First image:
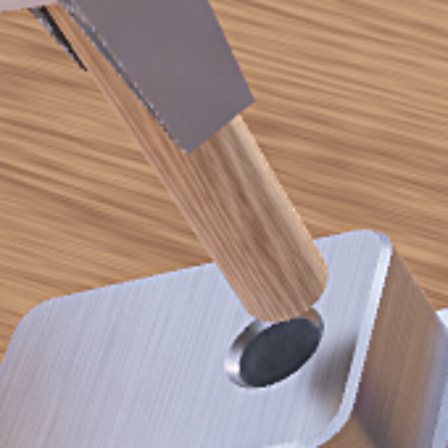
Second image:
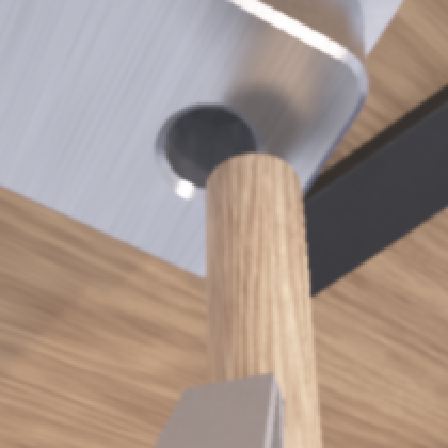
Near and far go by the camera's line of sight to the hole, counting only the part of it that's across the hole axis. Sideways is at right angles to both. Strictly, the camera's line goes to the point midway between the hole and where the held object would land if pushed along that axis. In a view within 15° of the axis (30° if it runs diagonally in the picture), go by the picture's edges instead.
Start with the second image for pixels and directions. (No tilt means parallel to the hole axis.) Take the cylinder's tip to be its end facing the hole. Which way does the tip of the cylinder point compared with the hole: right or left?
Left

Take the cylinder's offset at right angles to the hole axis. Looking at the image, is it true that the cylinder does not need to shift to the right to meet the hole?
Yes

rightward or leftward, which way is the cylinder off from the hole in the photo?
rightward

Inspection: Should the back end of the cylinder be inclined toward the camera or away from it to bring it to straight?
The back end should be inclined 10° toward the camera.

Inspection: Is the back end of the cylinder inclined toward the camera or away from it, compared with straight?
The back end is inclined 10° away from the camera.
